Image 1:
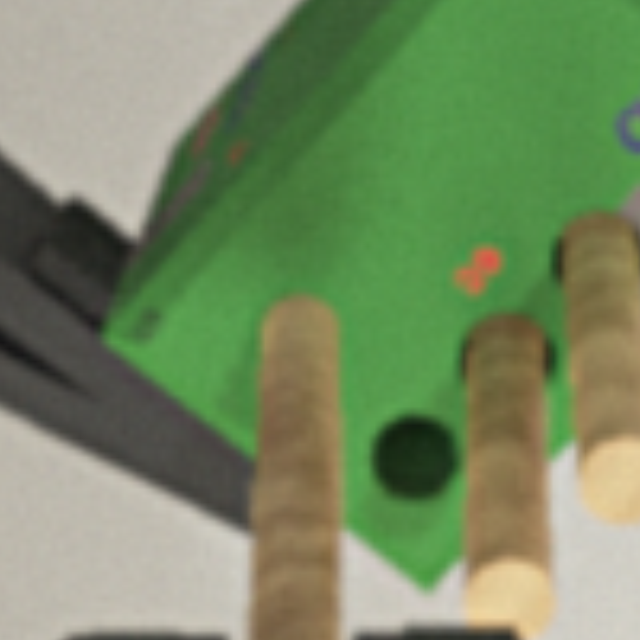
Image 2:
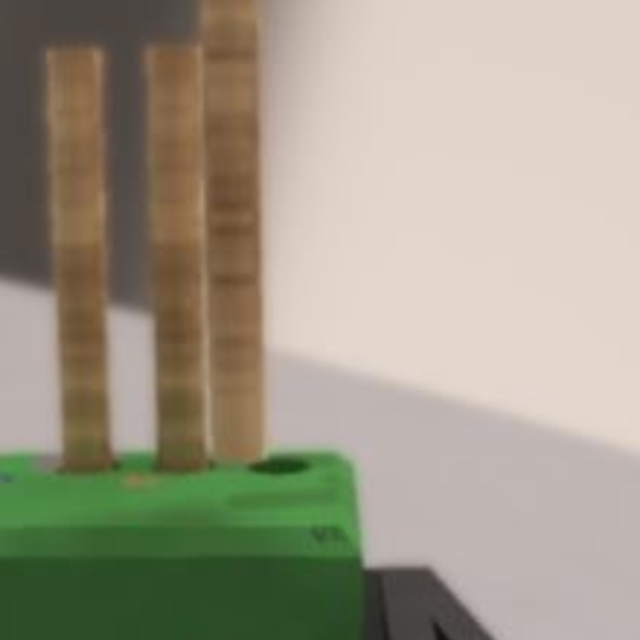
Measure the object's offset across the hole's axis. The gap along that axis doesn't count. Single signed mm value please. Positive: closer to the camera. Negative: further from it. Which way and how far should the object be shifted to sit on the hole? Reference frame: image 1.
-7.5

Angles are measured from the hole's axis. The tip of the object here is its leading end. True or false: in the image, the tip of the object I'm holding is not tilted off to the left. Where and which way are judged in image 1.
False

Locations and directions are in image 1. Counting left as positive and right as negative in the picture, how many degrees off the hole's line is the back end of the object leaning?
-2.9°

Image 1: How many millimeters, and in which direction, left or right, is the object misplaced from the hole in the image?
6.7 mm, left
